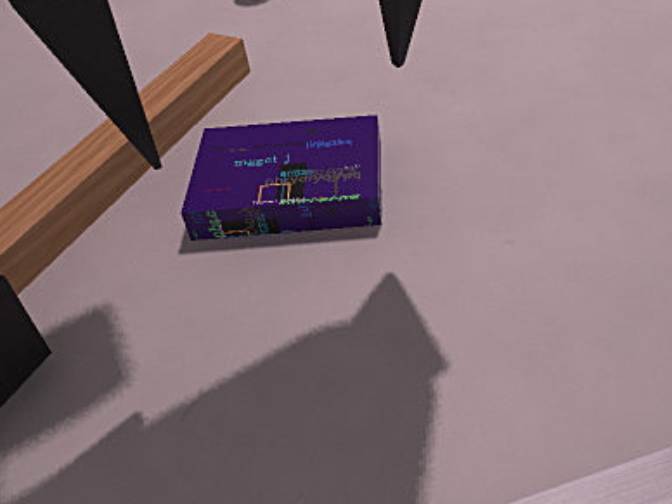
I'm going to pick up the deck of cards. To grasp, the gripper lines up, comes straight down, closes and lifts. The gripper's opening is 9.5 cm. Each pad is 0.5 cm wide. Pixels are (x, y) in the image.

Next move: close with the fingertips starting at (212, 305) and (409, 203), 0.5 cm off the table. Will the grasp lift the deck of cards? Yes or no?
No
